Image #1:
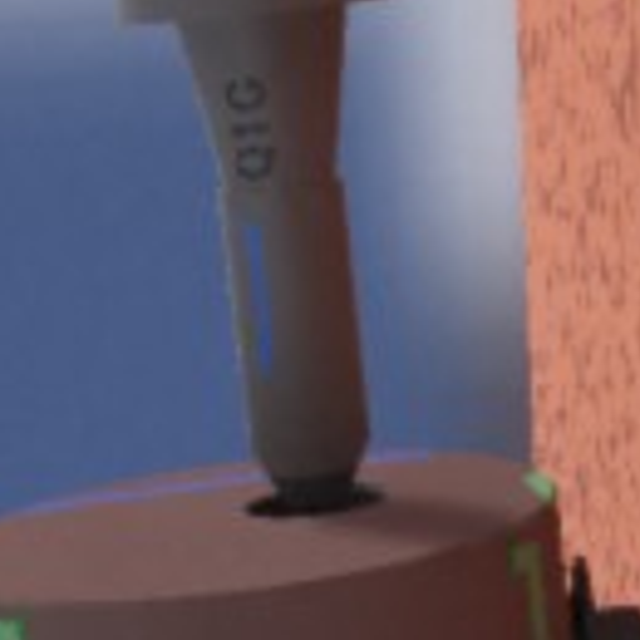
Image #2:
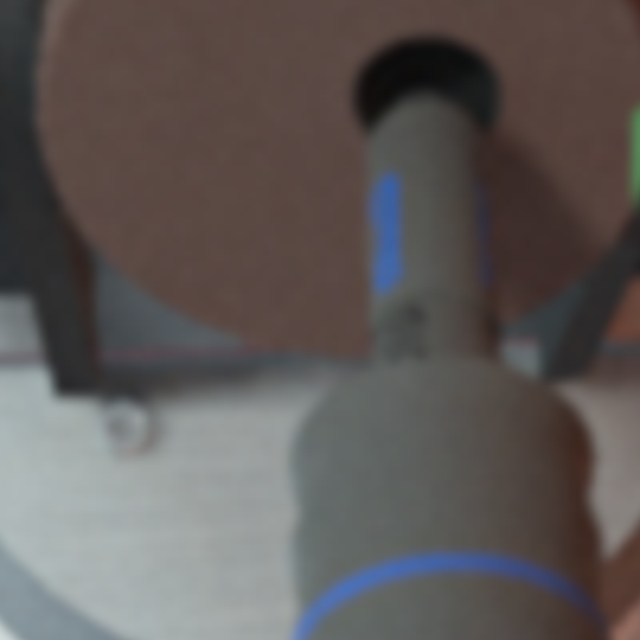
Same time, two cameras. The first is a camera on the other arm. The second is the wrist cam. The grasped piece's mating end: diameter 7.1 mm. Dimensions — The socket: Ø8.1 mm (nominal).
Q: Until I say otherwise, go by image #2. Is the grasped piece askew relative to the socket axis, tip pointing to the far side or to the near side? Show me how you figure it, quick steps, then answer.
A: Tip at (426, 114)
30 mm back along its center line: (444, 497)
If it were straight, that would be at (440, 476)
The difference has a component of 21.2 px to the far side
At about 14.04 px/mm, that's 21.2 / 14.04 = 1.5 mm
Its tail end leans asin(1.5 / 30) = 3° that way, so its tip points to the near side
Answer: near side
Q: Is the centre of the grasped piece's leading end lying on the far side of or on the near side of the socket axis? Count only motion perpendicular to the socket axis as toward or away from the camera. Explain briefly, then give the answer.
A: Image #2: tip at (426, 114), socket at (427, 97)
Image #1: tip at (316, 500), socket at (317, 500)
Let g be the gap along the axis, d the offset away from image #2's camera, and s the offset to the right in image #2
s ≈ -0.1 mm
In image #2 it looks 1.0 mm out along the axis: 0.6 g + 0.8 d = 1.0
In image #1 it looks 0.0 mm out along the axis: 0.98 g - 0.2 d + 0.01 s = 0.0
Solving: g = 0.2 mm, d = 1.1 mm
Answer: far side
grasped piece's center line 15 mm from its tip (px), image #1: (287, 242)
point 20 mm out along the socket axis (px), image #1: (274, 155)
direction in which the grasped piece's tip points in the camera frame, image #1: [0.11, 0.96, 0.27]
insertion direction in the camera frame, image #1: [0.12, 0.97, 0.22]
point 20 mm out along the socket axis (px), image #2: (436, 328)
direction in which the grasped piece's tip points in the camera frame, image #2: [-0.07, -0.78, 0.62]
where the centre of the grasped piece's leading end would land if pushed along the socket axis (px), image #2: (426, 112)
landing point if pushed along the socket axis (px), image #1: (317, 504)
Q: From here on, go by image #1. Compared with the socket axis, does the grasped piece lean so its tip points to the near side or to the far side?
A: far side
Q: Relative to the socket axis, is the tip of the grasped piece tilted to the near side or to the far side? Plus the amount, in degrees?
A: 3 deg to the far side
